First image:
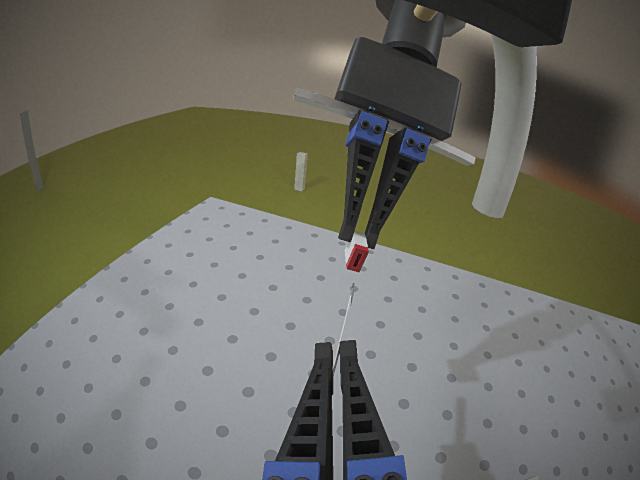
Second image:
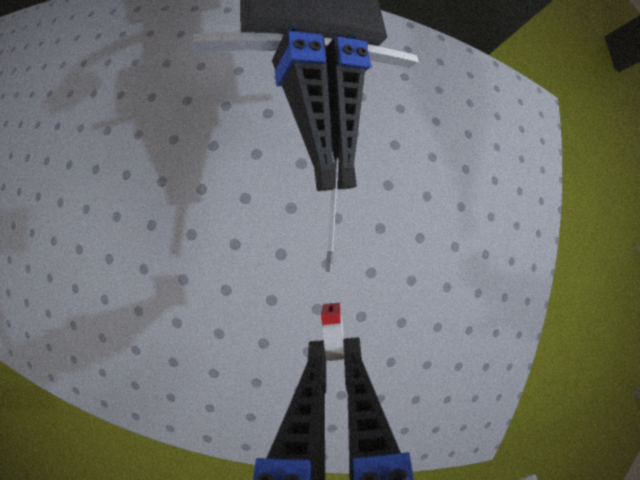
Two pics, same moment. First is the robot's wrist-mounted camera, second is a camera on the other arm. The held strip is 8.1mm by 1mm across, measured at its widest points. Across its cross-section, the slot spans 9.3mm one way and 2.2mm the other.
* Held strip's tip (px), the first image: (353, 288)
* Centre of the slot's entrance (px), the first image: (357, 260)
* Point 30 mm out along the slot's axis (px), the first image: (362, 292)
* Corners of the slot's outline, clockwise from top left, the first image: (358, 253), (362, 254), (356, 267), (353, 266)
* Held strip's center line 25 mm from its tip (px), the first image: (345, 322)
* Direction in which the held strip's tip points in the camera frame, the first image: [0.24, -0.57, 0.79]
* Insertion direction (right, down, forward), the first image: [0.02, -0.47, 0.88]
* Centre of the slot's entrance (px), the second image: (330, 308)
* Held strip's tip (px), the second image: (328, 272)
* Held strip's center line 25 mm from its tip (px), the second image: (332, 220)
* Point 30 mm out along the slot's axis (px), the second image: (323, 243)
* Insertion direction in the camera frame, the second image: [0.12, 0.99, 0.09]
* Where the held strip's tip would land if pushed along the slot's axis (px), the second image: (332, 302)
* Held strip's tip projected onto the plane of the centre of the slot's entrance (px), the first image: (351, 272)
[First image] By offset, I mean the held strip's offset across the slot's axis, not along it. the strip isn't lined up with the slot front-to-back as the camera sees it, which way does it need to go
forward, toward the camera
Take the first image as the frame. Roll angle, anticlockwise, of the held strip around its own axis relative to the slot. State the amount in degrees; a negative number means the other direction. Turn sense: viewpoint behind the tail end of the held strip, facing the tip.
18
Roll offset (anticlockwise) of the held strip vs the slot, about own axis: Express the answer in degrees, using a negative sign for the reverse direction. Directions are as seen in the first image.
18
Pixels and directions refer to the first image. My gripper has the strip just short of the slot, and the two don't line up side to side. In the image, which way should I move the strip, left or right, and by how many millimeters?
Right, 4.5 mm
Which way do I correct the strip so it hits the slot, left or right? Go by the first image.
right
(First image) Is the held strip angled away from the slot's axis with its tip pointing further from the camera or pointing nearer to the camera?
Nearer
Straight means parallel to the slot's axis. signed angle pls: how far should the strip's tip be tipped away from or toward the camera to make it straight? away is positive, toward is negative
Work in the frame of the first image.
+5°
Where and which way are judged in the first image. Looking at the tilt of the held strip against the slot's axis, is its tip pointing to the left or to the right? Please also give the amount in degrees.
14 degrees right
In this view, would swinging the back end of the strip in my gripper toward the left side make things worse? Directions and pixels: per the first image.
Yes
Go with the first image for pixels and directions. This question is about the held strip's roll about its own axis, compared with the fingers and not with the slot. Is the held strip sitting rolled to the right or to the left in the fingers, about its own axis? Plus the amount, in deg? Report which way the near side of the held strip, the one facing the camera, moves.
7 degrees right
